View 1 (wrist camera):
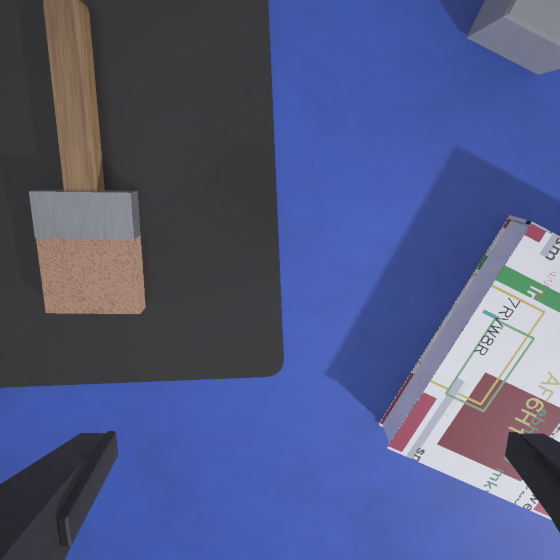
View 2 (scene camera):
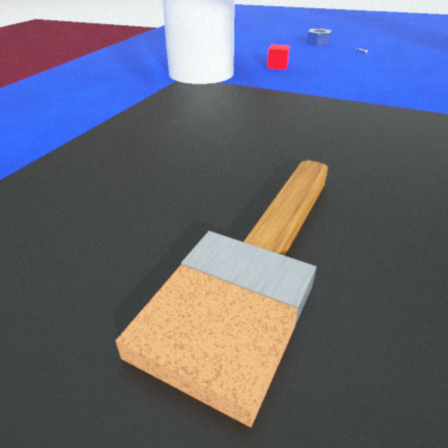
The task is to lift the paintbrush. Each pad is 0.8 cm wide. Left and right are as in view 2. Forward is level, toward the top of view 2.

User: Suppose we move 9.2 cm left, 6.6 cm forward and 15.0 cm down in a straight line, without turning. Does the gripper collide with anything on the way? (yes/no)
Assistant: no
